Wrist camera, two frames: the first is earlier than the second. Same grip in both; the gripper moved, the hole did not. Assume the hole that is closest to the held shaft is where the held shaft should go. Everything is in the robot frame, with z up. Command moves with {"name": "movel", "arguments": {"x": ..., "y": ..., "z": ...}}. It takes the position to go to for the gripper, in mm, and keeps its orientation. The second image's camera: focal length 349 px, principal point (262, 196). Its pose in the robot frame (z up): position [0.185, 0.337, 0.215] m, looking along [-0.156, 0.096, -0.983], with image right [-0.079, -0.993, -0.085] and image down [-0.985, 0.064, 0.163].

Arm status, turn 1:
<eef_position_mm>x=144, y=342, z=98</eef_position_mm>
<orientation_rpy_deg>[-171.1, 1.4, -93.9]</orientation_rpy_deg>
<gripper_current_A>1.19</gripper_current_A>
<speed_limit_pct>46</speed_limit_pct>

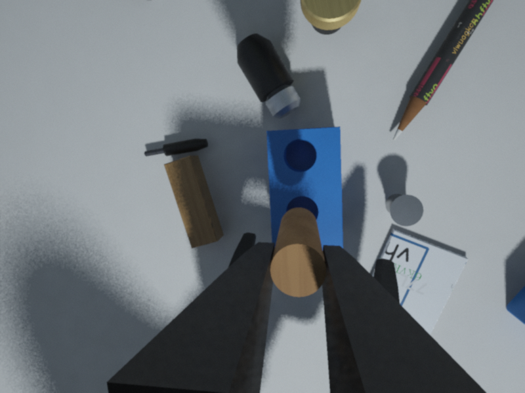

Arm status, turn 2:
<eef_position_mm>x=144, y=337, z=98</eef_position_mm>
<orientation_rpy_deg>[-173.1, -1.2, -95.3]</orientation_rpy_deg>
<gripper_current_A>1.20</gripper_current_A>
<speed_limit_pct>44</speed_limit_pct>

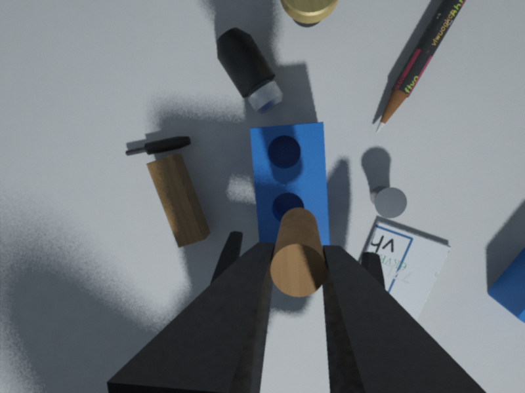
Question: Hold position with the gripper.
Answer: {"name": "movel", "arguments": {"x": 144, "y": 337, "z": 98}}

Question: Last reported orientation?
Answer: [-173.1, -1.2, -95.3]

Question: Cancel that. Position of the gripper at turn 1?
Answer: x=144, y=342, z=98
